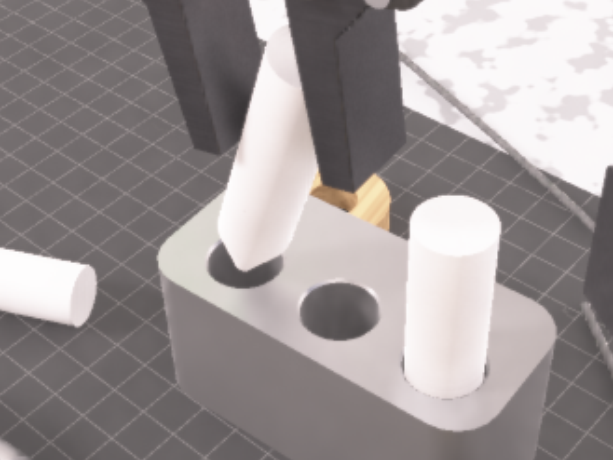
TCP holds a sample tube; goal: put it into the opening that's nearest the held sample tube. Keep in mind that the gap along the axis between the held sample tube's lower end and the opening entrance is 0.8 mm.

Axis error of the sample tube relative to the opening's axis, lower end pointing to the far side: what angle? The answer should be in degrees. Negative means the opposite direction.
15

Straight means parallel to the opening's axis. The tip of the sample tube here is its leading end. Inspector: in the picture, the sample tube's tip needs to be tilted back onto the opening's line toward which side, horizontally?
Right

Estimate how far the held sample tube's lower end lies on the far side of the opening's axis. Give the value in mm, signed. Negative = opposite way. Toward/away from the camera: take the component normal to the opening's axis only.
-1.8

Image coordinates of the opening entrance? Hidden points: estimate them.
(245, 259)

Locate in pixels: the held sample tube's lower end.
(243, 263)

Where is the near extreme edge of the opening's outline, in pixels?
(247, 286)

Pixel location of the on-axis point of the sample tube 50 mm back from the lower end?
(292, 113)

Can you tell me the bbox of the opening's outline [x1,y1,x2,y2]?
[207, 233, 282, 286]

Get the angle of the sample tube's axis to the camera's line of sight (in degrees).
33°

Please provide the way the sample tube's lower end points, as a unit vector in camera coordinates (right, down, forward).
[-0.16, 0.54, 0.83]

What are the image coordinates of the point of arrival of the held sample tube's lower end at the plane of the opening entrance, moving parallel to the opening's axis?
(244, 265)
